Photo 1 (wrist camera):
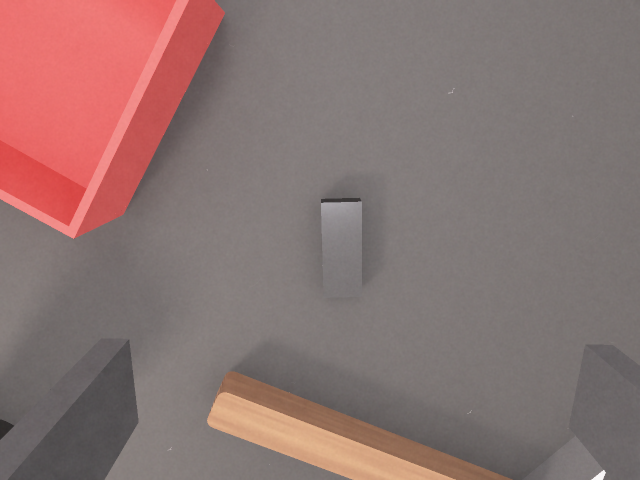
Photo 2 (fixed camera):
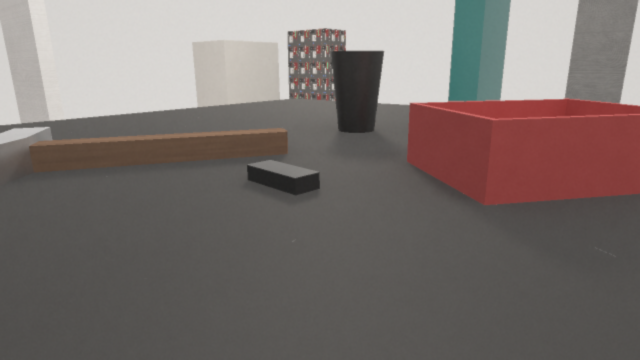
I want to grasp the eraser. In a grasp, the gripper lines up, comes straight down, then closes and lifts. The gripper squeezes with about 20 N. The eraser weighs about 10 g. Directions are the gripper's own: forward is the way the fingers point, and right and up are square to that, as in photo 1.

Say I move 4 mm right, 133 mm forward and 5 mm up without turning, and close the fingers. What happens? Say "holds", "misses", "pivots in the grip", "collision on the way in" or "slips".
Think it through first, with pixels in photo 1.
Open fingertips: [243, 226] and [441, 229]
Their height above the table: 7 mm
Way in: clear.
The fingers overlap it by 4 mm from their tips.
Width at the pads: 21 mm
Once gripped, the pads press on it head-on.
Weight: about 10 g
Center of mass: [341, 248], 12 mm horizontally from the middle of where it's gripped
The pads can hold that.
Answer: holds
